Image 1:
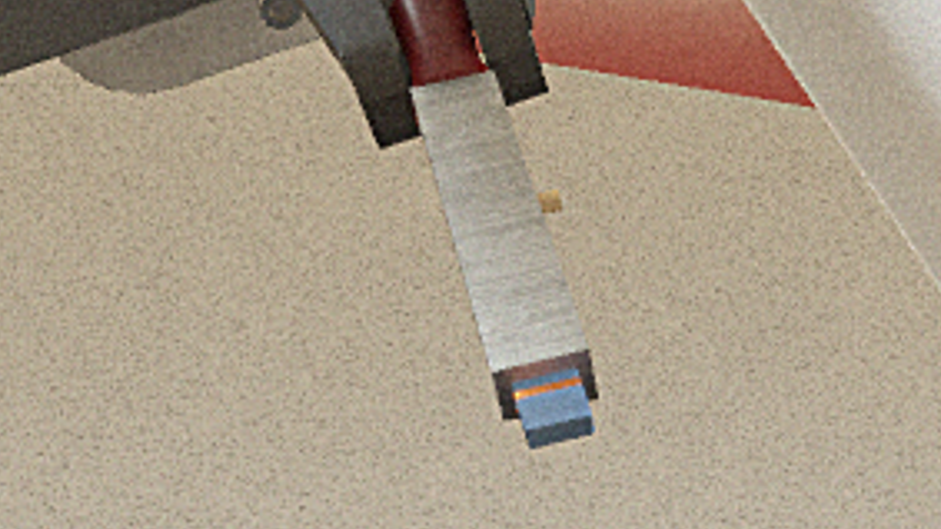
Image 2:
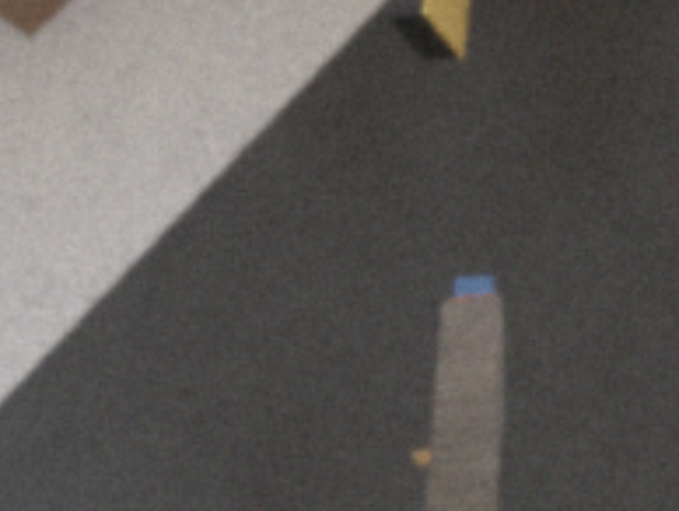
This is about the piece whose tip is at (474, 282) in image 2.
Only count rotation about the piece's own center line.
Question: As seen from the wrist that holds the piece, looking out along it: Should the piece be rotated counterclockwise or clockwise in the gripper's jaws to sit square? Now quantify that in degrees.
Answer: clockwise, 7°
